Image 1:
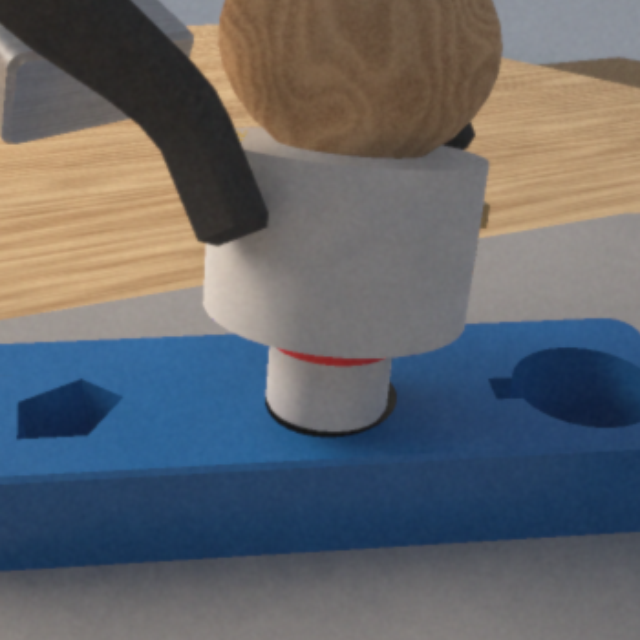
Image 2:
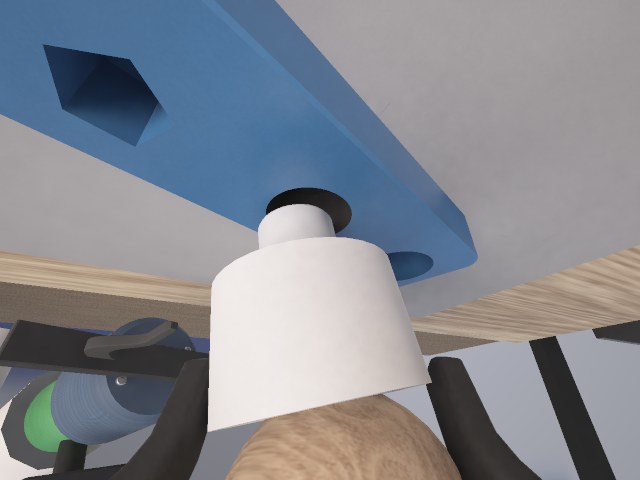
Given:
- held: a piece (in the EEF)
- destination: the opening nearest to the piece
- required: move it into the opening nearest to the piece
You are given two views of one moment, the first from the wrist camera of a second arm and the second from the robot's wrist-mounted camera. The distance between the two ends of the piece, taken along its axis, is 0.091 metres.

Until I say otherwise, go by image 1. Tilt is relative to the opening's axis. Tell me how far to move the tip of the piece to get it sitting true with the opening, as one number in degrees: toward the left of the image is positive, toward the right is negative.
-7°
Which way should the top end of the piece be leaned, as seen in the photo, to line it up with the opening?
Left
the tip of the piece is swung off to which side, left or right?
left
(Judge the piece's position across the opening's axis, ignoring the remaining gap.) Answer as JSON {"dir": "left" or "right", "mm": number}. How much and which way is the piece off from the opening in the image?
{"dir": "left", "mm": 1}
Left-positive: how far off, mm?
1 mm
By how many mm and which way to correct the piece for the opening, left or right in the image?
1 mm right
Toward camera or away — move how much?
6 mm away from the camera.
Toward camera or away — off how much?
6 mm toward the camera.
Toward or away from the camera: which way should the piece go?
Away from the camera
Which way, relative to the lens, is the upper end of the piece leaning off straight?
Away from the lens
